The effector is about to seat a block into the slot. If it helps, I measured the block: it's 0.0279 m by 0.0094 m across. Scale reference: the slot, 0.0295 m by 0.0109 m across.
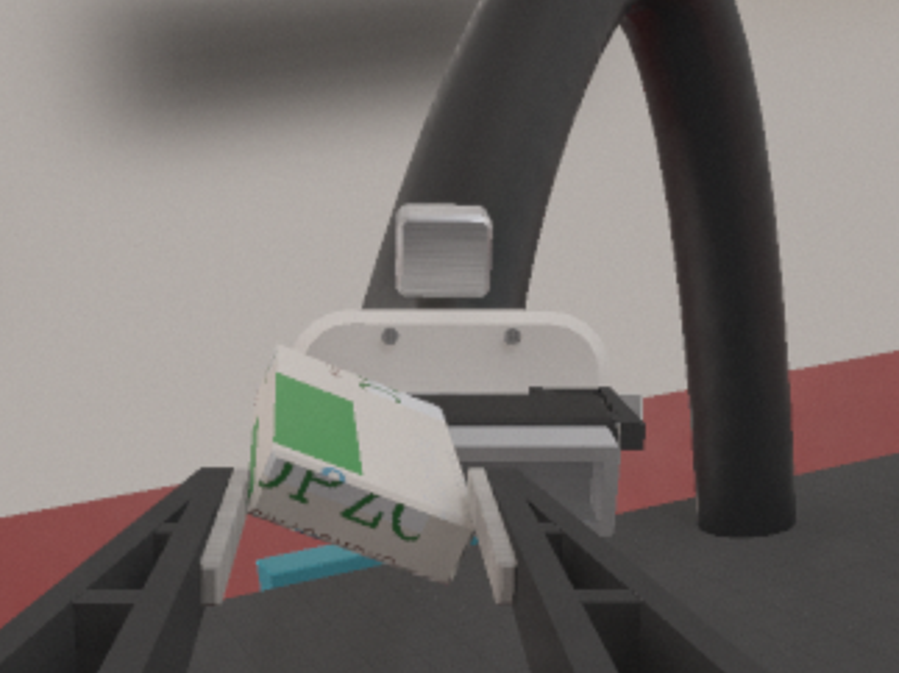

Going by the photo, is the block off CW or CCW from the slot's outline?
It's off 23° CW.
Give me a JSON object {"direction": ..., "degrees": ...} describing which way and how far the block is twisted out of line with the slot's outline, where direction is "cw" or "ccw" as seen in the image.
{"direction": "cw", "degrees": 23}
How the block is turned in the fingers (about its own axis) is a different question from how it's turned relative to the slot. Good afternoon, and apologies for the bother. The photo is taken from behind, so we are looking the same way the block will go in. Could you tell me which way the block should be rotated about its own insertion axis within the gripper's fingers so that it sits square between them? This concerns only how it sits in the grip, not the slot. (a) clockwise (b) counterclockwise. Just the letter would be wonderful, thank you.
b
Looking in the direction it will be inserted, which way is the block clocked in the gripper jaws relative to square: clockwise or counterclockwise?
Clockwise
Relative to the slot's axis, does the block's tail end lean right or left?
right
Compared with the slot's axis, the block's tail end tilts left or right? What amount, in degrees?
right, 3°
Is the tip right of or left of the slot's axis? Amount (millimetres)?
left, 24.2 mm
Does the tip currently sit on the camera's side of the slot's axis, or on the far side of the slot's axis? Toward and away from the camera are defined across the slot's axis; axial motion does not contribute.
camera's side
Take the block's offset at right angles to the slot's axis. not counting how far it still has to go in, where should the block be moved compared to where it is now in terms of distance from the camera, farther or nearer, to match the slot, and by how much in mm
farther, 20.4 mm
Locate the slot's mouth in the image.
(513, 492)
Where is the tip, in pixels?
(348, 401)
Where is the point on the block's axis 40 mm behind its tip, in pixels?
(360, 497)
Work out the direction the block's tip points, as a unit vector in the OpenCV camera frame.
[-0.08, -0.39, 0.92]
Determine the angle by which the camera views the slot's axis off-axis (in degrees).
23°
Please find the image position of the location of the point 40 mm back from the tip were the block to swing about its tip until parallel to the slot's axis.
(345, 497)
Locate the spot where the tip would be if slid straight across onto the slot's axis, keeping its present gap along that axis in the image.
(513, 494)
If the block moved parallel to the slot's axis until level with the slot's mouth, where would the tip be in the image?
(348, 399)
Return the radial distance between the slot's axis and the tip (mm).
31.6 mm
